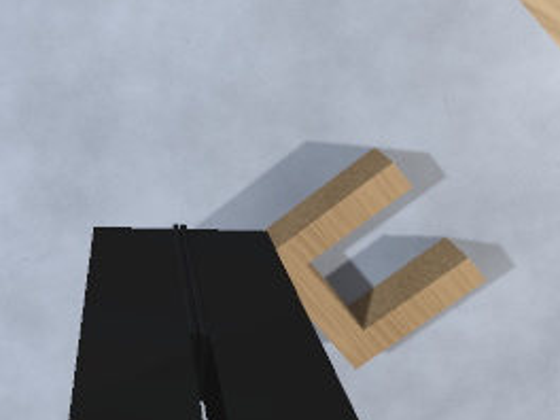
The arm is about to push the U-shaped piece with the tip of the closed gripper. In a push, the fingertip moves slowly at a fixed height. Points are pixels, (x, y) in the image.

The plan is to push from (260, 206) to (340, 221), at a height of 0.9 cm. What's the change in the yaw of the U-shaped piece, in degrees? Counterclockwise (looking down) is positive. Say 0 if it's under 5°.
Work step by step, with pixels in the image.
In the image, it goes mostly right.
The center of mass is at (353, 268).
The push's line passes above the center of mass.
Pushing right, above the center of mass, turns it clockwise.
Answer: -23
